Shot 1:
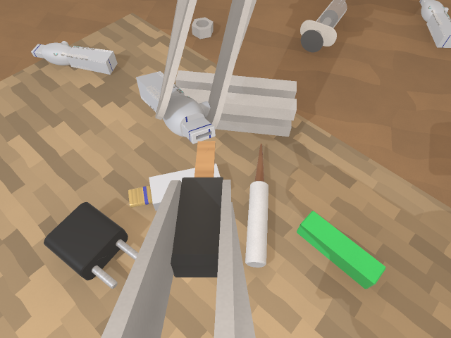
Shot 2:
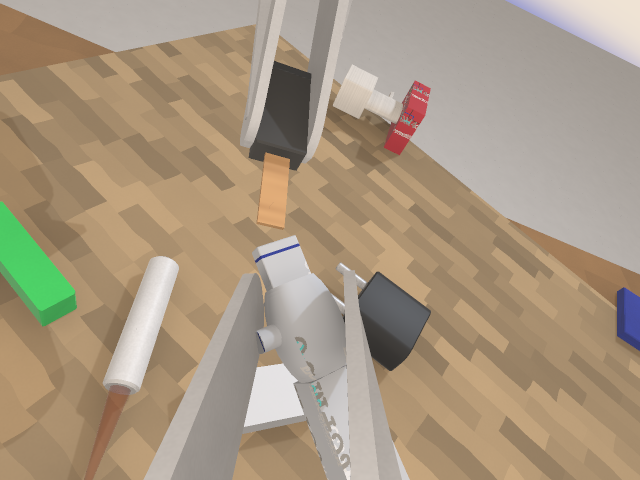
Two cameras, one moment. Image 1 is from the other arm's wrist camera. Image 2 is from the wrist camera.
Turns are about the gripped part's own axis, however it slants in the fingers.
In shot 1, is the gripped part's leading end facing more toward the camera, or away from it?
toward

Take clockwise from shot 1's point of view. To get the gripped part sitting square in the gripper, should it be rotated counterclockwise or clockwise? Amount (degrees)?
29.4 deg clockwise
